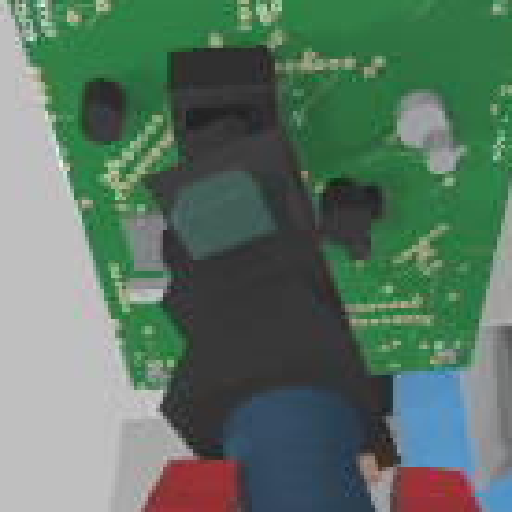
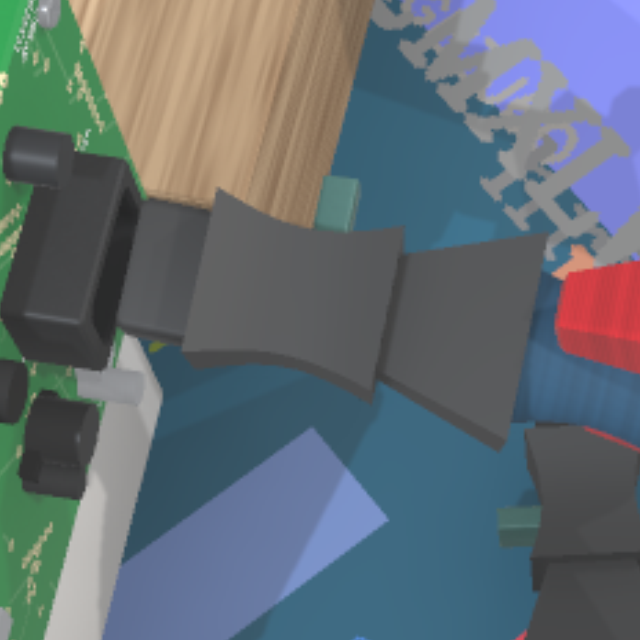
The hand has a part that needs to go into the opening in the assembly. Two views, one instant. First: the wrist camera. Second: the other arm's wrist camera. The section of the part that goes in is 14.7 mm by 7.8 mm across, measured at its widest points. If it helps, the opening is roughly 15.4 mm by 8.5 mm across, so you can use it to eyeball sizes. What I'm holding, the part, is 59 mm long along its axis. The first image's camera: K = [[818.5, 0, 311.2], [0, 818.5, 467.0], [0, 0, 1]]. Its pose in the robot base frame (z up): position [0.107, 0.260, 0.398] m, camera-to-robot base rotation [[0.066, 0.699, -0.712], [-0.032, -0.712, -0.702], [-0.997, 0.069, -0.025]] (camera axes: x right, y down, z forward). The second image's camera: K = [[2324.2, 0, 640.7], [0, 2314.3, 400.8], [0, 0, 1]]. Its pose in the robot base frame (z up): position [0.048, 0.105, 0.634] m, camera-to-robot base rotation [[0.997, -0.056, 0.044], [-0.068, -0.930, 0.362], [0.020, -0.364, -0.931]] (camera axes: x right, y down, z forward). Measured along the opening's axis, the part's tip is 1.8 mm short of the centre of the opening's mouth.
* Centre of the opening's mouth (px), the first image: [228, 162]
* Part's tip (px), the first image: [228, 169]
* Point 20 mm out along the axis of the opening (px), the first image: [231, 271]
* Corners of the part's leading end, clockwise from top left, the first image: [180, 135], [236, 113], [272, 199], [221, 218]
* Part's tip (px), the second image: [133, 266]
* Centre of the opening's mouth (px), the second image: [116, 266]
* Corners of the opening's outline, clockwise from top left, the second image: [126, 186], [140, 220], [106, 345], [91, 314]
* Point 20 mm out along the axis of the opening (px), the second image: [297, 294]
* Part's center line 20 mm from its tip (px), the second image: [315, 303]
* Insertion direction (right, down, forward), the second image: [-0.99, -0.15, 0.04]
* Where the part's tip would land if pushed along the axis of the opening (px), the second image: [117, 263]
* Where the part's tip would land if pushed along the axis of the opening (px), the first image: [228, 160]

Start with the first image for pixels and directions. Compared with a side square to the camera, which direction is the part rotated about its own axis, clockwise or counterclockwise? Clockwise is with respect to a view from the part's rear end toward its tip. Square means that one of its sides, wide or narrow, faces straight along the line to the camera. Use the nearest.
Counterclockwise

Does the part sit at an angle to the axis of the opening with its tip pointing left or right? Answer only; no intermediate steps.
Left

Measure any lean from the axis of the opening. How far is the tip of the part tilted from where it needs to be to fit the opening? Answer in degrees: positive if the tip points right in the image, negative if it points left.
-8°

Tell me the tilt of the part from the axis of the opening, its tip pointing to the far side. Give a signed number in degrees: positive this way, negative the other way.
+1

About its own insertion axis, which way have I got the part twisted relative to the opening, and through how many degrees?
Counterclockwise, through 15 degrees.

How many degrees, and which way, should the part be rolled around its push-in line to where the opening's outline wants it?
15° clockwise.

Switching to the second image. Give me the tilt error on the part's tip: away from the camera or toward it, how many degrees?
Toward the camera, 7°

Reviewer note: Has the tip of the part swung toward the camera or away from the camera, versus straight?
The tip has swung 7° toward the camera.
